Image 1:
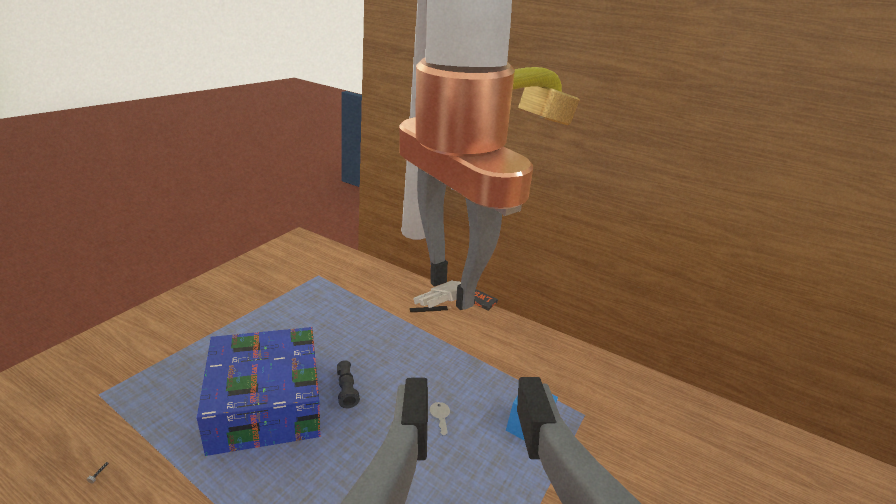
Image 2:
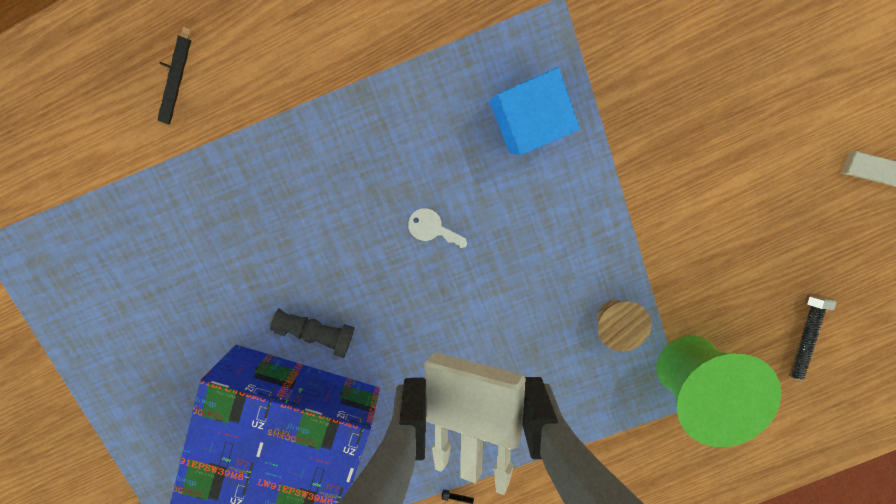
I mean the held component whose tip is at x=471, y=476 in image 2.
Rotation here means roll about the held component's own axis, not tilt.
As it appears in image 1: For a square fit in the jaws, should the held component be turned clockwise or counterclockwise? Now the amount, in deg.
27.1 degrees clockwise
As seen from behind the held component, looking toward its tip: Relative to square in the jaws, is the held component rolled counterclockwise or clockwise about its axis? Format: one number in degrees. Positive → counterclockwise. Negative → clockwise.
-27.1
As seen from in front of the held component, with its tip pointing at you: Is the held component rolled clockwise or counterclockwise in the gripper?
Counterclockwise
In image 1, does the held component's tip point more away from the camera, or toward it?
Toward
